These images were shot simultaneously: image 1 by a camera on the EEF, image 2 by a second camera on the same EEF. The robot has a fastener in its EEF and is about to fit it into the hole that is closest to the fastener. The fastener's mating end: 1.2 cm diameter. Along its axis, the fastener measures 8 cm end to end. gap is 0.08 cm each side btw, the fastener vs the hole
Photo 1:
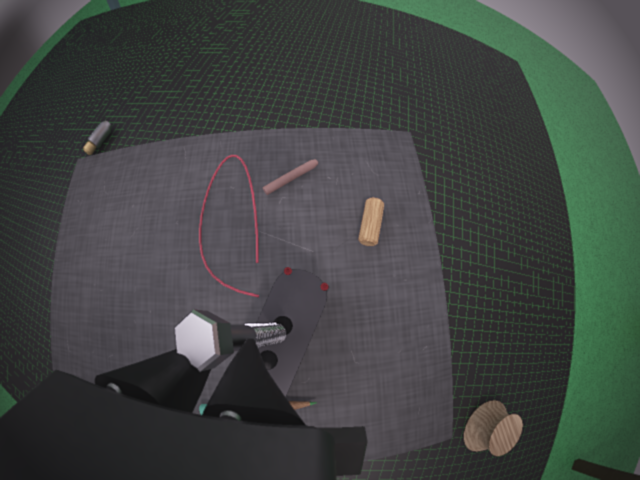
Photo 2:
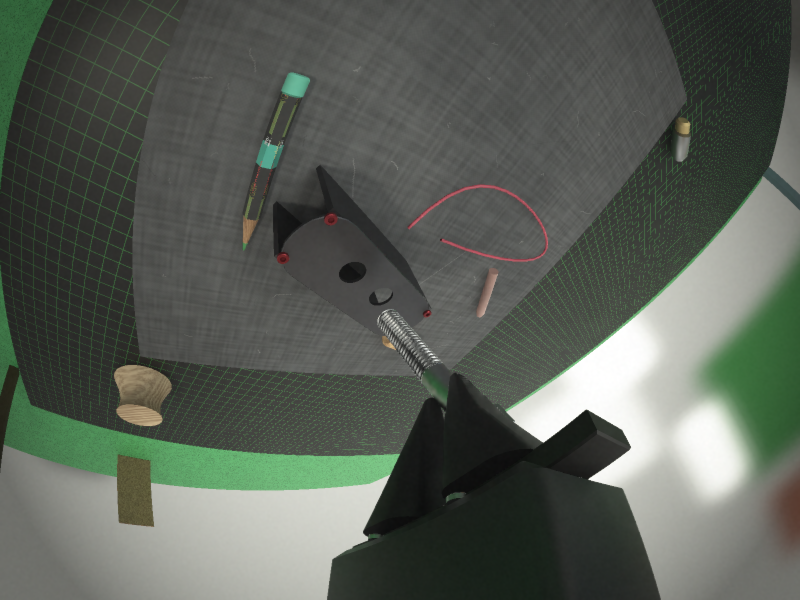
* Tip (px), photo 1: [277, 333]
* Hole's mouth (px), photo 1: [282, 325]
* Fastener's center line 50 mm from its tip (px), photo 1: [236, 337]
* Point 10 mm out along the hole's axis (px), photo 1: [281, 326]
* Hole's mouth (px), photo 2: [381, 296]
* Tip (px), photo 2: [387, 318]
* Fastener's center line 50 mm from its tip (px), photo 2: [445, 387]
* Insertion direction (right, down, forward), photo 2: [-0.32, -0.73, 0.61]
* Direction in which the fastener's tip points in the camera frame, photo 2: [-0.48, -0.51, 0.72]
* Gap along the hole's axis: 1.8 cm
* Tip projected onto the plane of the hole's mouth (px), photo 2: [376, 292]
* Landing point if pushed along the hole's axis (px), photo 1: [279, 331]
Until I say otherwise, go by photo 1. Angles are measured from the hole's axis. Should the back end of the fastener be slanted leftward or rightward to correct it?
It should be slanted rightward.
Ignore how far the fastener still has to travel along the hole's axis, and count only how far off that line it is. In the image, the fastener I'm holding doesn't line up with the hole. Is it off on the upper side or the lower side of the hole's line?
lower
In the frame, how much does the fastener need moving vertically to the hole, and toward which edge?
4 mm, toward the top edge
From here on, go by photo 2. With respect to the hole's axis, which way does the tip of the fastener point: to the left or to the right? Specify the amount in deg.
Left, 13 degrees
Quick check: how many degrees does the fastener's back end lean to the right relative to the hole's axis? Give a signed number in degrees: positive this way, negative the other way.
13
